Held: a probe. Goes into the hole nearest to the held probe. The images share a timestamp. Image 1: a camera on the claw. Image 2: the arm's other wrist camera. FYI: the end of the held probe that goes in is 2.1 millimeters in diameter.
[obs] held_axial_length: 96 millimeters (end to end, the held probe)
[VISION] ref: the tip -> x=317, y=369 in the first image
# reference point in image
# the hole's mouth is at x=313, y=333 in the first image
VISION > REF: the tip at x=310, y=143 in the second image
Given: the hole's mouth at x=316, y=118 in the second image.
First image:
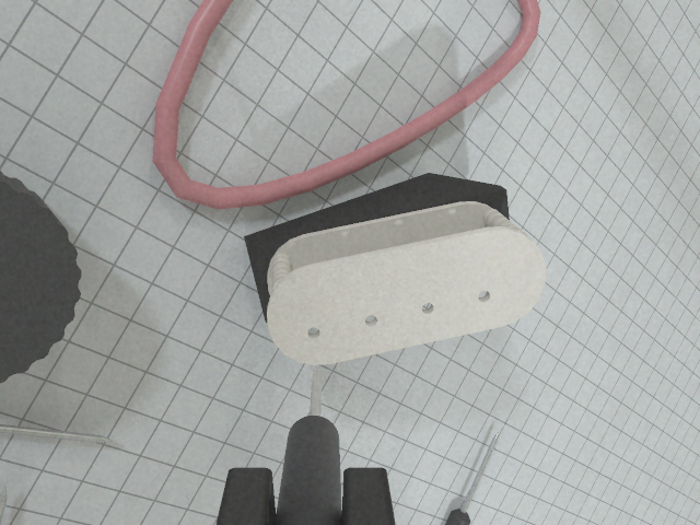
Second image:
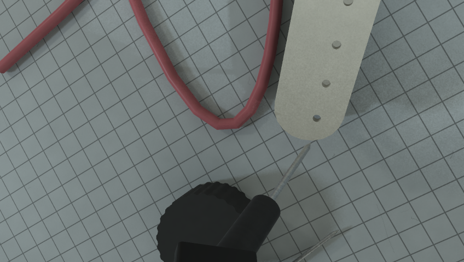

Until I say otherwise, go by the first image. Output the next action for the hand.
Tilt the probe's tail end 3 degrees right and 12 degrees away from the camera, pivoting on its tip. Then push it straight in.
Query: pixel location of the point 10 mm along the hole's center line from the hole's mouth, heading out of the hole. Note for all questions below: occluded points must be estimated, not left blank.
x=316, y=351
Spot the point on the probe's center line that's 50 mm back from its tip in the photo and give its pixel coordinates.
x=311, y=475
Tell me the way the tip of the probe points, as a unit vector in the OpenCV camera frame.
[-0.03, -0.15, 0.99]
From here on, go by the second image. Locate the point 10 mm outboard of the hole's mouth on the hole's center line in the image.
x=314, y=130
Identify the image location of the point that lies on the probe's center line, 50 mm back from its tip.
x=244, y=238
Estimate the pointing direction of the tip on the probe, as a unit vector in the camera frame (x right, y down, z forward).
[0.48, -0.45, 0.75]
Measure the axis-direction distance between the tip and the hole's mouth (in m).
0.0191 m
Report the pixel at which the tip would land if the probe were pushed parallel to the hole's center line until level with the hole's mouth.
x=315, y=118
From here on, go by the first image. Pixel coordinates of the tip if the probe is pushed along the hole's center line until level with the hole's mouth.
x=312, y=331
